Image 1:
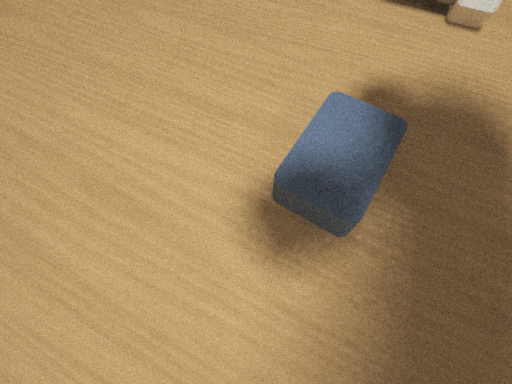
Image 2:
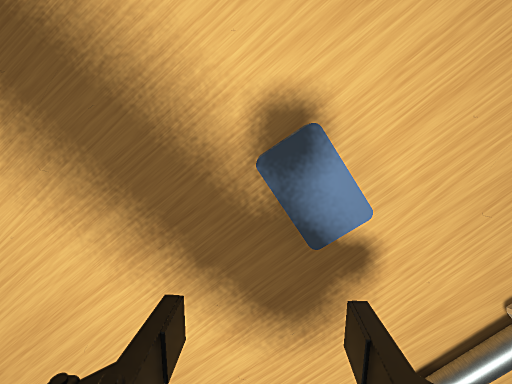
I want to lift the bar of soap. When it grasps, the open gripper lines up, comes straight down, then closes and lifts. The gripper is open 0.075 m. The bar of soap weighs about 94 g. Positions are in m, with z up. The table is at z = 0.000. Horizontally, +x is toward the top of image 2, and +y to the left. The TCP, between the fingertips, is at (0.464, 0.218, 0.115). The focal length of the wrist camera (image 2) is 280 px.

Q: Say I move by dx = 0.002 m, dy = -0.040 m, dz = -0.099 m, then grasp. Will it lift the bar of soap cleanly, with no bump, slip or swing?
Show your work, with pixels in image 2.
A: Open fingertips: (269, 238) and (362, 241)
Their height above the table: 0.016 m
Way in: clear.
The fingers overlap it by 0.009 m from their tips.
They meet a corner or a slope.
That's too steep for friction to hold.
Answer: No

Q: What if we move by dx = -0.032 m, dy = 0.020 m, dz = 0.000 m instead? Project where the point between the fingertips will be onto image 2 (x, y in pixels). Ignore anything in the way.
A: (224, 376)

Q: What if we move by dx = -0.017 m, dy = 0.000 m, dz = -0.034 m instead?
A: (264, 309)
